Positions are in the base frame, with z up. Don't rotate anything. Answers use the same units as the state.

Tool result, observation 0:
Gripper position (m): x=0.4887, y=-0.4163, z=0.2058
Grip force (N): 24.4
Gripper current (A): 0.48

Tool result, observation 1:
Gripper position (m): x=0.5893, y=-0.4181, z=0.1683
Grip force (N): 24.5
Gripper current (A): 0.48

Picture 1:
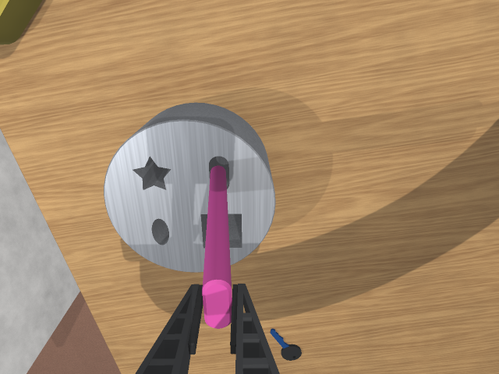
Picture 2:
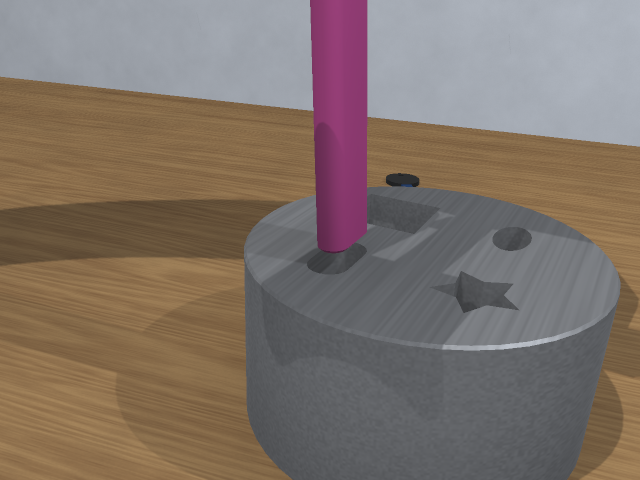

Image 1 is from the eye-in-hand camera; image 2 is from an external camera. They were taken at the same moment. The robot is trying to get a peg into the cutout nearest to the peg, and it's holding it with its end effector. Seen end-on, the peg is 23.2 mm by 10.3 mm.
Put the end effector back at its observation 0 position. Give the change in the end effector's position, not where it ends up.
x=-0.1006, y=0.0018, z=0.0375
